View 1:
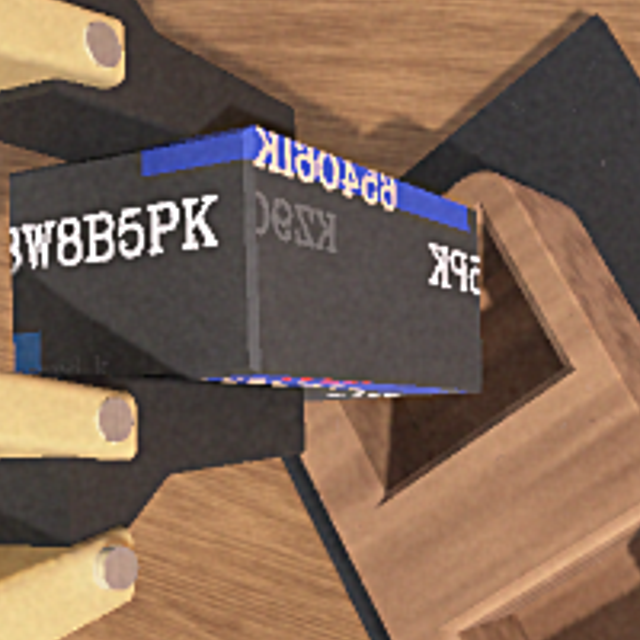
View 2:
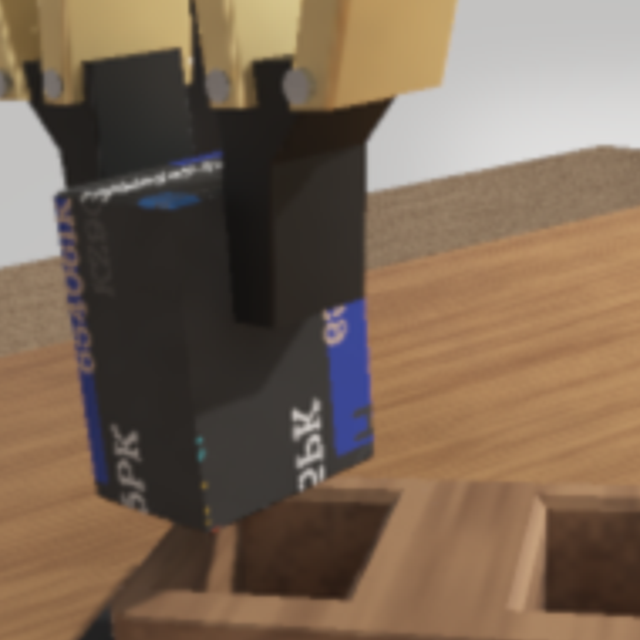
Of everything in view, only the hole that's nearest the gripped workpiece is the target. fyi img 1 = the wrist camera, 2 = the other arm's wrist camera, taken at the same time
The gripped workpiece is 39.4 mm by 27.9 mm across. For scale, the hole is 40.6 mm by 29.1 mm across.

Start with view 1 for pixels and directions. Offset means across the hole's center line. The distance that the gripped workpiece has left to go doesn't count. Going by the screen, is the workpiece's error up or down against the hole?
The error is up on the screen.

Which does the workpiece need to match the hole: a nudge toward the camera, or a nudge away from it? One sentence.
It needs a nudge toward the camera.

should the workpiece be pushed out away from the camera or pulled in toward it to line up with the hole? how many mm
pulled in toward the camera, 4.3 mm

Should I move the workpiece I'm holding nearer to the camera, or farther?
I should move it nearer.

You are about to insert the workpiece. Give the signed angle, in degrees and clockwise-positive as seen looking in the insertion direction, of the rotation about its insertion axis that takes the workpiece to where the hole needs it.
-29°
